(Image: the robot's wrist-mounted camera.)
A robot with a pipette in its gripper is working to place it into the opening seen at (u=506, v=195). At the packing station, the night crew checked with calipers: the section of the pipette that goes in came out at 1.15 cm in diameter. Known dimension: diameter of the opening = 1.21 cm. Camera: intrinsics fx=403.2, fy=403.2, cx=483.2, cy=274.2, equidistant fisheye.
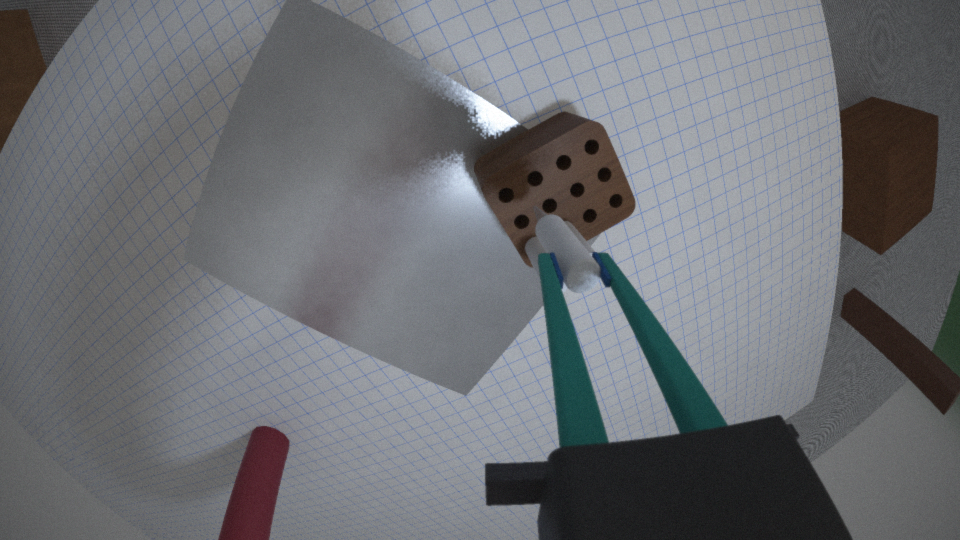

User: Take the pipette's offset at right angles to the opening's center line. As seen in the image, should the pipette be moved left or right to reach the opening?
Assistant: Left

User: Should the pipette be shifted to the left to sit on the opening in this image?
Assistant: Yes
